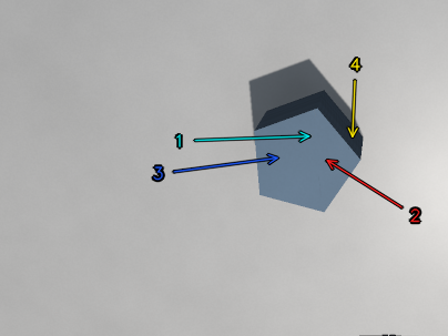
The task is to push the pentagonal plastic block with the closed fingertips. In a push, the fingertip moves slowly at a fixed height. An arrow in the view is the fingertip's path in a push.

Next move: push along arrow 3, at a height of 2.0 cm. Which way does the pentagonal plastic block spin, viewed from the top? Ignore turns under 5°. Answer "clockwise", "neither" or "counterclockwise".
neither
